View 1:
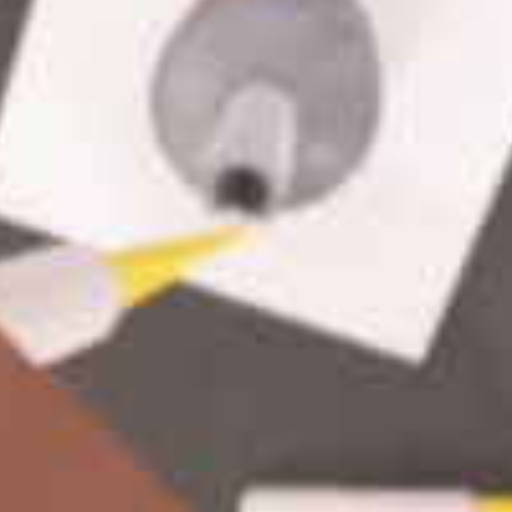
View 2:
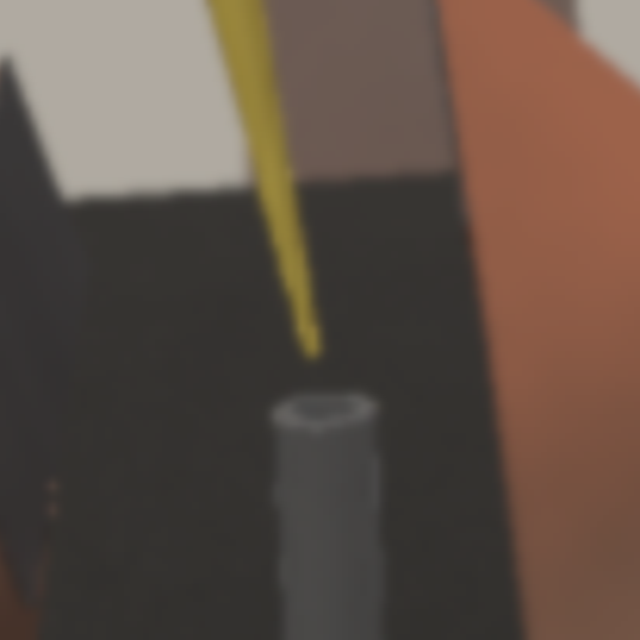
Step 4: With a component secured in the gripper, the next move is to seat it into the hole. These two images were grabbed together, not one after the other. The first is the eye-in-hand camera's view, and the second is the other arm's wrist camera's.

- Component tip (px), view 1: [241, 231]
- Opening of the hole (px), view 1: [241, 193]
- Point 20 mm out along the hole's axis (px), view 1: [231, 233]
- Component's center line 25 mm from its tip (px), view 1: [170, 257]
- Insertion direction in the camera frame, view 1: [0.19, -0.31, 0.93]
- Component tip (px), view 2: [312, 353]
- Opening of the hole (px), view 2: [325, 408]
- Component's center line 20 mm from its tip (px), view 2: [275, 184]
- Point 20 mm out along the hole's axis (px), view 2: [319, 241]
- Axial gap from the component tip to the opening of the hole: 8 mm
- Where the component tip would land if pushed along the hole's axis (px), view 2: [315, 417]
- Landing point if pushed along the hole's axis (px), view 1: [244, 216]

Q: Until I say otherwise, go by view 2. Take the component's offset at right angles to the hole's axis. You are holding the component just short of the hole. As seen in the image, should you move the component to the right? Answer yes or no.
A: Yes

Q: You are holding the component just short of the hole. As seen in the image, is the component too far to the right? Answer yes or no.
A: No

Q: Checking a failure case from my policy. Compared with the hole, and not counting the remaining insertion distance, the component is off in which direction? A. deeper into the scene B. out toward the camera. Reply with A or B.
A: B

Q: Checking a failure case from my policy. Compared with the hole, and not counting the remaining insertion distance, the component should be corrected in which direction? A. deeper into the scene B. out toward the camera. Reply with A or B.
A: A

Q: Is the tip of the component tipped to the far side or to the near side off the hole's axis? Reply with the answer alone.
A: Near side

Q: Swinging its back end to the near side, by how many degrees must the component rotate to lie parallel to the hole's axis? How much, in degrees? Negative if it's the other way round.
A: 15.1

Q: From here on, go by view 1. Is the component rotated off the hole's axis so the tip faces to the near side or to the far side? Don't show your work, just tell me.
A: Far side

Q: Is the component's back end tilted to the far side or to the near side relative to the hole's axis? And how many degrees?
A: 4.4° to the near side
